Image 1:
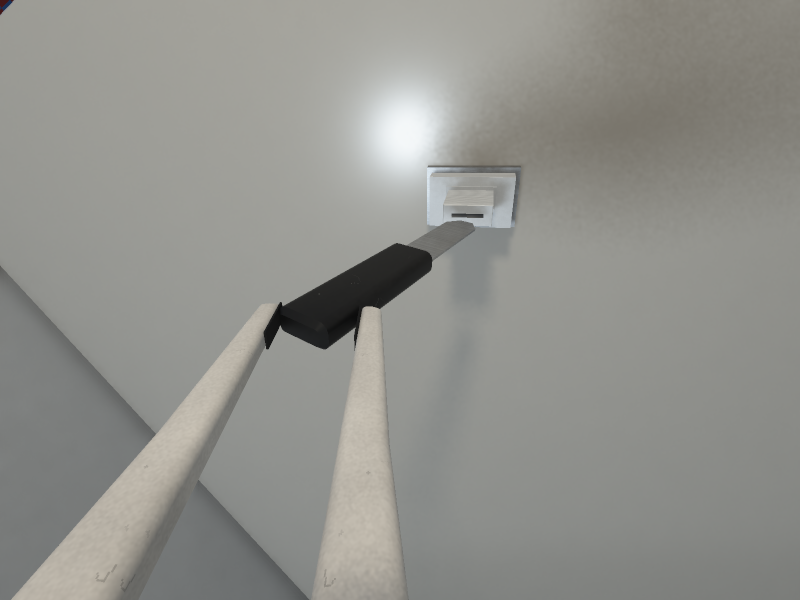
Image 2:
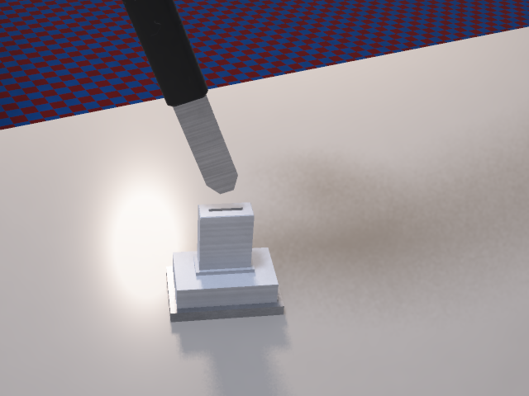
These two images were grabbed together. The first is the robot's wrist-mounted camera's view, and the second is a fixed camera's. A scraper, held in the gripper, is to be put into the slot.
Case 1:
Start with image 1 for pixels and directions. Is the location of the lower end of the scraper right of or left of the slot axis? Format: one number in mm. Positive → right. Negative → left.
0
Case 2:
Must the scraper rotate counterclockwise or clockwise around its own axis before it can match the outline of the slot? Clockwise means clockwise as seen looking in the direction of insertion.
counterclockwise
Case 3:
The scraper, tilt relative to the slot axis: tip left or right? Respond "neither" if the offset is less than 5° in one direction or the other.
right
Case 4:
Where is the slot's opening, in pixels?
(467, 215)
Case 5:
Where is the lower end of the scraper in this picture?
(466, 222)
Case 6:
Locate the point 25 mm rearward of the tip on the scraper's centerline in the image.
(446, 235)
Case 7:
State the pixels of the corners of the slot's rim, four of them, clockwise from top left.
(451, 213), (483, 214), (483, 218), (451, 217)
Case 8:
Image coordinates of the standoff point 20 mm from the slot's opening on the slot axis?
(465, 226)
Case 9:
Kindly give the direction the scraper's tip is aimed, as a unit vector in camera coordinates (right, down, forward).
[0.54, -0.42, 0.73]
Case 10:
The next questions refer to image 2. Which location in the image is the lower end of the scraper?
(227, 191)
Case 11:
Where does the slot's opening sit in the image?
(226, 209)
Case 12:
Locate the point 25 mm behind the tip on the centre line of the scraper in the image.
(211, 153)
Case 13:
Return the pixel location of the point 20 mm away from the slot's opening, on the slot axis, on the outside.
(227, 178)
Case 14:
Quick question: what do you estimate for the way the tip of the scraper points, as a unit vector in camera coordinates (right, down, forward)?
[0.29, 0.78, 0.56]
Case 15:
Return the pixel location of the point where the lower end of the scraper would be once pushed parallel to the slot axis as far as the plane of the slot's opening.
(226, 209)
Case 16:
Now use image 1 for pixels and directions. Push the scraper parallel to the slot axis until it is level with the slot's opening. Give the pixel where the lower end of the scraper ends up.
(467, 216)
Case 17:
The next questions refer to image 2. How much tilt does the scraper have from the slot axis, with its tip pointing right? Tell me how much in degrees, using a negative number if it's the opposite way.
20.7
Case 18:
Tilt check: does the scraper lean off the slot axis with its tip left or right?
right
